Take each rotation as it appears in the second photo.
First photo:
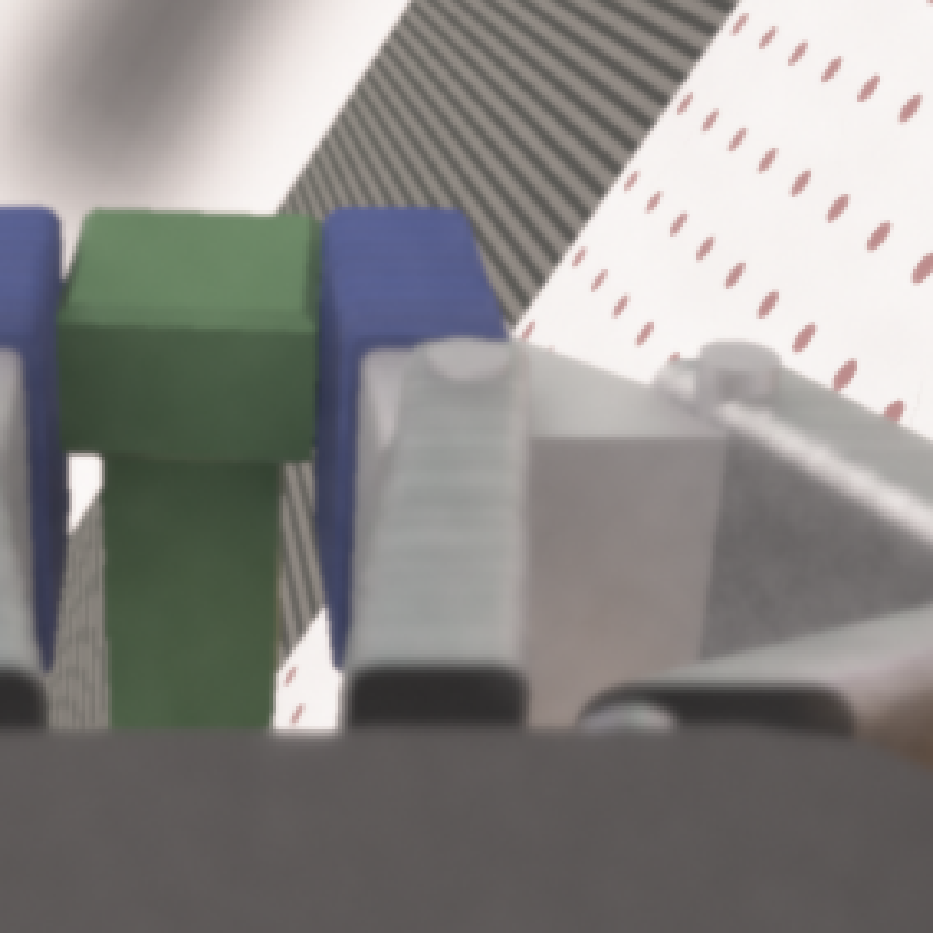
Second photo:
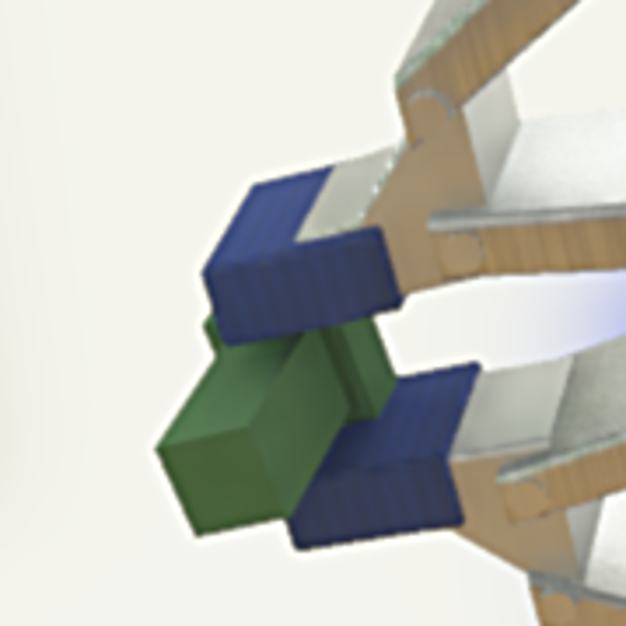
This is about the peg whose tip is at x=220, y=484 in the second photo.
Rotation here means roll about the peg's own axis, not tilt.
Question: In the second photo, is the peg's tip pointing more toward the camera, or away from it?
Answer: Toward
